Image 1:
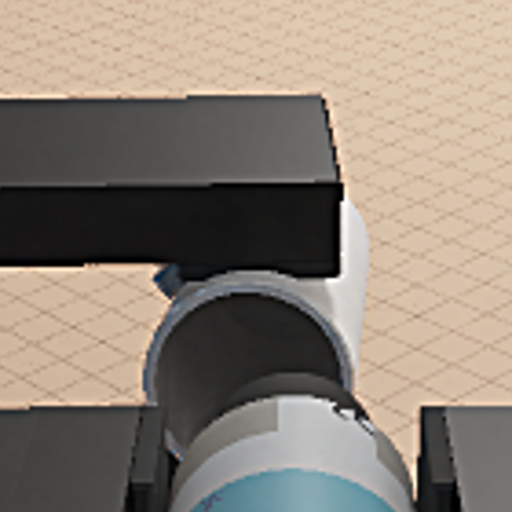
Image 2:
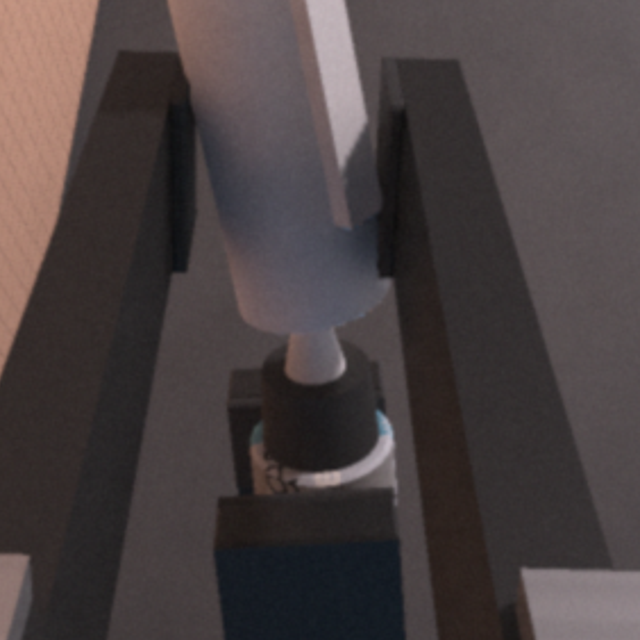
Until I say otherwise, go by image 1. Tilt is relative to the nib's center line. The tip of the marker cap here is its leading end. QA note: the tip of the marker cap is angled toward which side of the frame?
Left

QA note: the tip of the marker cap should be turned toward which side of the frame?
Right

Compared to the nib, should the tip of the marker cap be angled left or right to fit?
Right.

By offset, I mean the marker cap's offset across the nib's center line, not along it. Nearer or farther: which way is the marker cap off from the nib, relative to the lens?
Nearer

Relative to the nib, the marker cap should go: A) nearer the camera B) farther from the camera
B

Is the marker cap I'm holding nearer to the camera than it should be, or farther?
It's nearer than it should be.

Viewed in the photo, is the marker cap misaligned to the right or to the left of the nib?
Left

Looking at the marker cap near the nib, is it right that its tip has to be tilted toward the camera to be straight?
No

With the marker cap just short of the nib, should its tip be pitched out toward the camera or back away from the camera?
Back away from the camera

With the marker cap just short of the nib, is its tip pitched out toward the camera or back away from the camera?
Out toward the camera
